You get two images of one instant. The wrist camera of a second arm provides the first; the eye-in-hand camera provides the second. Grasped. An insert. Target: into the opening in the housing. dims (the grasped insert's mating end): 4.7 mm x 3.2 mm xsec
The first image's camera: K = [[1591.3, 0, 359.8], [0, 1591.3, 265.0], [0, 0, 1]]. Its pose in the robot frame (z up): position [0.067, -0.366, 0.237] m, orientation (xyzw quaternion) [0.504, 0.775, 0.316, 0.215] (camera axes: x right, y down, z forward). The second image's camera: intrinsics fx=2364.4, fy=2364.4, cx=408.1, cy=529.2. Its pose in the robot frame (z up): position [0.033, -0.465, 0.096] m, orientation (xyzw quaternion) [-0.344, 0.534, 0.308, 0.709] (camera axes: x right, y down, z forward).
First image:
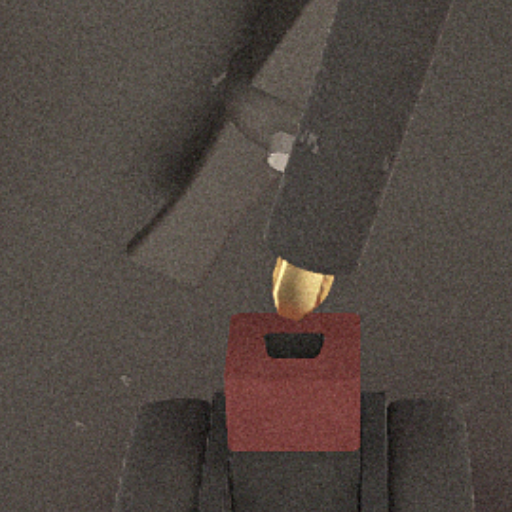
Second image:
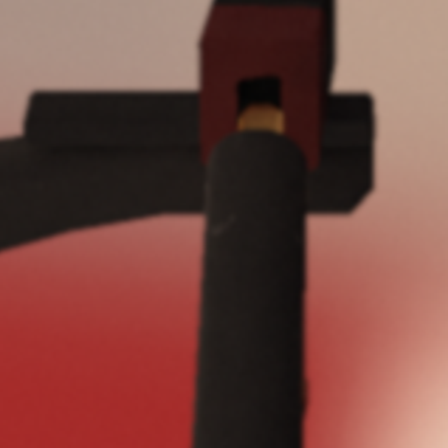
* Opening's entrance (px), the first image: (293, 345)
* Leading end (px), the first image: (290, 313)
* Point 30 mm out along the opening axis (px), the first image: (284, 4)
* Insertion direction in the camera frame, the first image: [0.00, 0.84, 0.54]
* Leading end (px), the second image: (259, 115)
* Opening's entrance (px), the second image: (259, 104)
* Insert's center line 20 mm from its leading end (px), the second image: (253, 294)
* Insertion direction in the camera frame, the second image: [0.04, -0.53, 0.85]
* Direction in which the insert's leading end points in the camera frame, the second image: [-0.02, -0.76, 0.65]
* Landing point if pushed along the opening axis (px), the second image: (263, 101)
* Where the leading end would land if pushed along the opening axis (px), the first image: (291, 343)

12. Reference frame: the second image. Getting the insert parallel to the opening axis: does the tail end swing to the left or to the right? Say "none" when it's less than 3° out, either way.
Left

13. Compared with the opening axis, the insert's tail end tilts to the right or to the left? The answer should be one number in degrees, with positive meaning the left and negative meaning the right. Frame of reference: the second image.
-7

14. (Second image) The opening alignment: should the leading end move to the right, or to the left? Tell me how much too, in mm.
Left, 0.3 mm

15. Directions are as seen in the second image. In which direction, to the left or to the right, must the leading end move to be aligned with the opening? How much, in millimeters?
Left, 0.3 mm

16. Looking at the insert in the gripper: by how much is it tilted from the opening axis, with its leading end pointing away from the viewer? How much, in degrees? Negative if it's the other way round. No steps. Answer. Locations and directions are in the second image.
-16

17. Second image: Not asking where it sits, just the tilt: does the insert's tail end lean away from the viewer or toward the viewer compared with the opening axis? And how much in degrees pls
Away, 16°
